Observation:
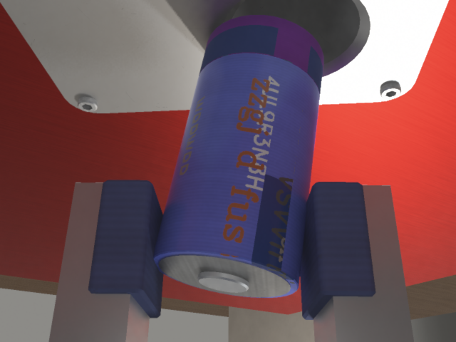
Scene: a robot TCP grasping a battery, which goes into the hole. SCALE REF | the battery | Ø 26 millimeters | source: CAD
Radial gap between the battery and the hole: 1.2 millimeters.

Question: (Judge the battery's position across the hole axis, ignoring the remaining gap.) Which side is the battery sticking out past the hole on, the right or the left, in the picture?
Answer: left
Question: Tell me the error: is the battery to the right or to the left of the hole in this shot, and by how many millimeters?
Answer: To the left, 7 millimeters
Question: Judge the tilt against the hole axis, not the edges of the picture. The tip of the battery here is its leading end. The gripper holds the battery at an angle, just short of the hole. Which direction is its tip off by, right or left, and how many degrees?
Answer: Right, 9 degrees
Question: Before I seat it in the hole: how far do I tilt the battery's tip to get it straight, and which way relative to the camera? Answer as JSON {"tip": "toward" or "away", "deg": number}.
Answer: {"tip": "toward", "deg": 2}
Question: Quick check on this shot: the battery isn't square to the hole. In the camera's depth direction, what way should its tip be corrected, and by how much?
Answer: Toward the camera, 2°
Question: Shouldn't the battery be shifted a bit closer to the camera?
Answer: Yes
